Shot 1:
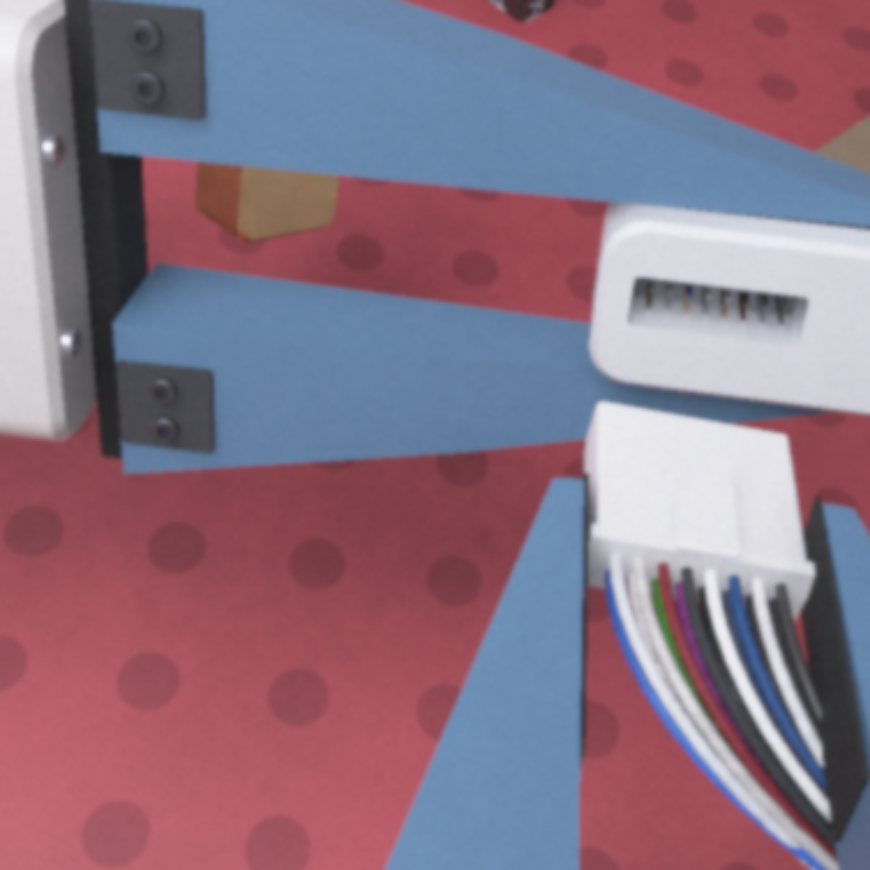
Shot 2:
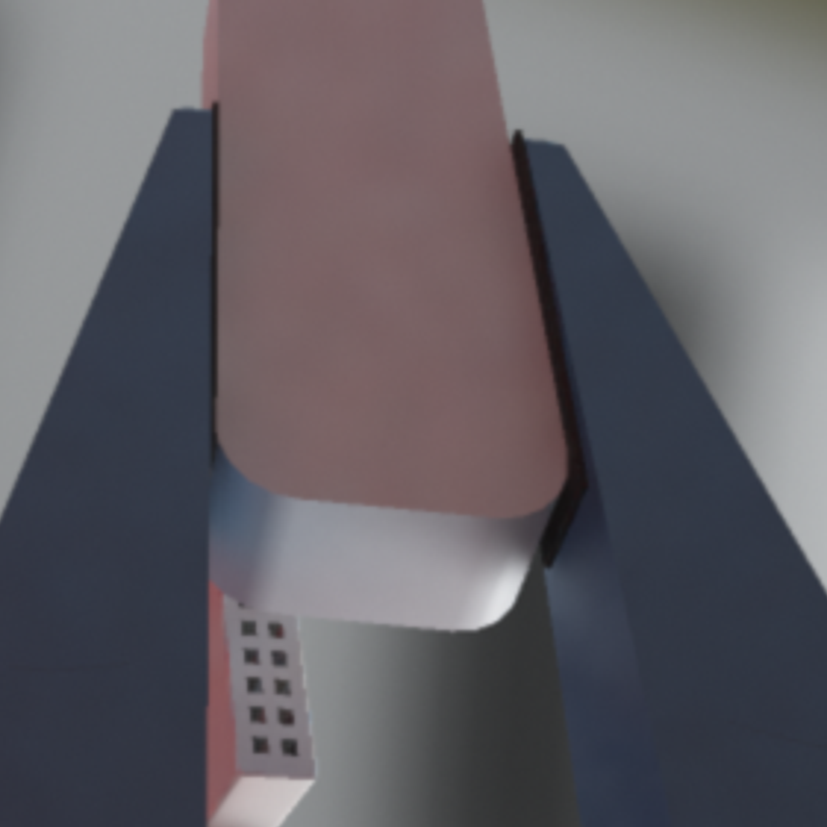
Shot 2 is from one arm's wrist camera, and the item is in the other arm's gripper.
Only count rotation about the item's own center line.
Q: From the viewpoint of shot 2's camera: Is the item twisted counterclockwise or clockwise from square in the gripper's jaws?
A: Counterclockwise
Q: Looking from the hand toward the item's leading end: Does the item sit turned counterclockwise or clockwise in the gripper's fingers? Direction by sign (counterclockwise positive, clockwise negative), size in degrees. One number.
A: -6.0
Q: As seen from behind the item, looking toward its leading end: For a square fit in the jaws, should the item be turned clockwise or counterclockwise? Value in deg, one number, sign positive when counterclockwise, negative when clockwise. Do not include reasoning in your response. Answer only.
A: 6.0
